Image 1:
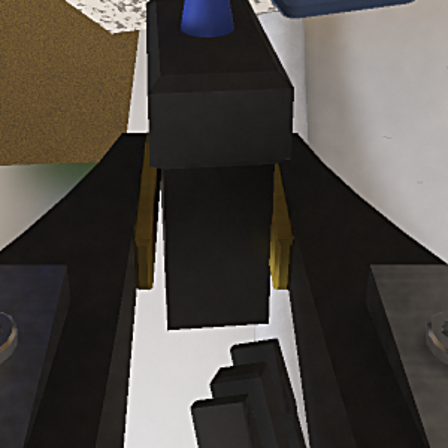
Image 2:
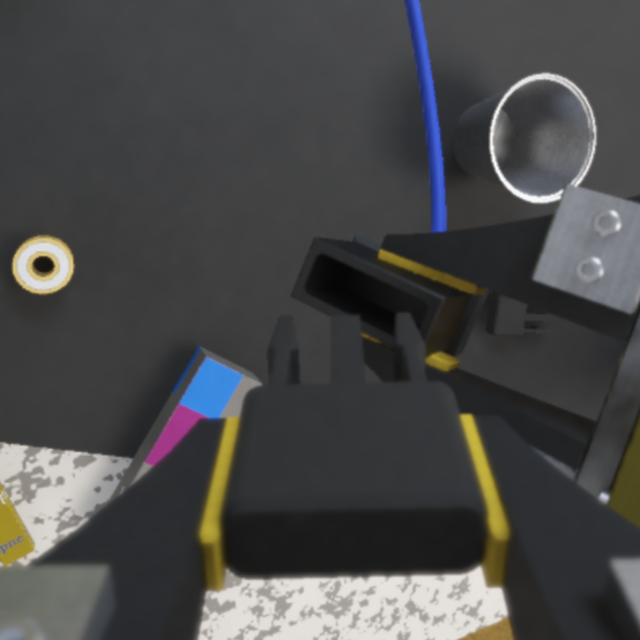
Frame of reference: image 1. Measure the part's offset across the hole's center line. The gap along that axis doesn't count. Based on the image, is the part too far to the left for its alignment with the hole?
No
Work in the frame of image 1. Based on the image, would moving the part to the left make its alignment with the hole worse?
No
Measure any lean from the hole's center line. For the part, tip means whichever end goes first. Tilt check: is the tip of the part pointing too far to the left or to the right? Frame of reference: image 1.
left
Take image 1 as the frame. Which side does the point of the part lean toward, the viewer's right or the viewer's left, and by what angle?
The viewer's left, 16°
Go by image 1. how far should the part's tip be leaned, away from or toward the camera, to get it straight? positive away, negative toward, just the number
-28°
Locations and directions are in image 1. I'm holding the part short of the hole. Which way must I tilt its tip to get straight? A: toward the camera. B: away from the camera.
A
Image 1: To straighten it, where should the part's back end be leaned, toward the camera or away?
It should be leaned away from the camera.
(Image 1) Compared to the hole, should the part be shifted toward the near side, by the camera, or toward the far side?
Toward the far side, 4.4 mm.
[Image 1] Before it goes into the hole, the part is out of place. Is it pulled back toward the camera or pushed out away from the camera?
Pulled back
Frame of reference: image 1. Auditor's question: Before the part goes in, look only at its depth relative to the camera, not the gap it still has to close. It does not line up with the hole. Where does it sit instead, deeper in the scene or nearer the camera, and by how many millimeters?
Nearer the camera, 4.4 mm
